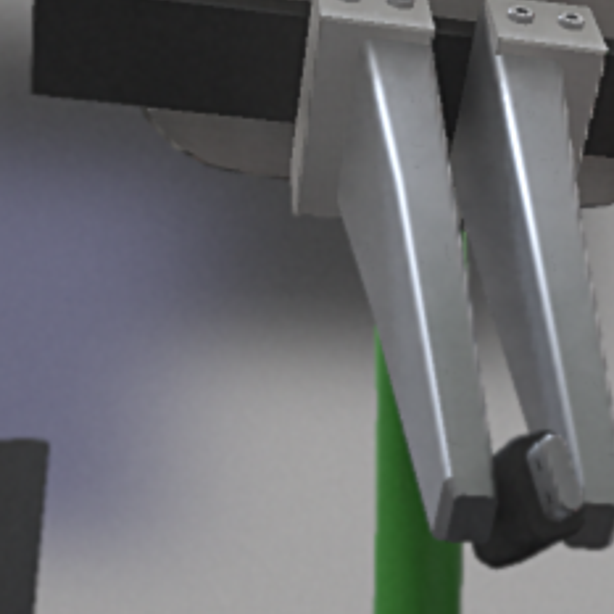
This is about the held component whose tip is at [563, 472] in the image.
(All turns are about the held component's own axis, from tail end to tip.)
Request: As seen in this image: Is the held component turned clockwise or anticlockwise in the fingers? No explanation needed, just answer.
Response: Anticlockwise
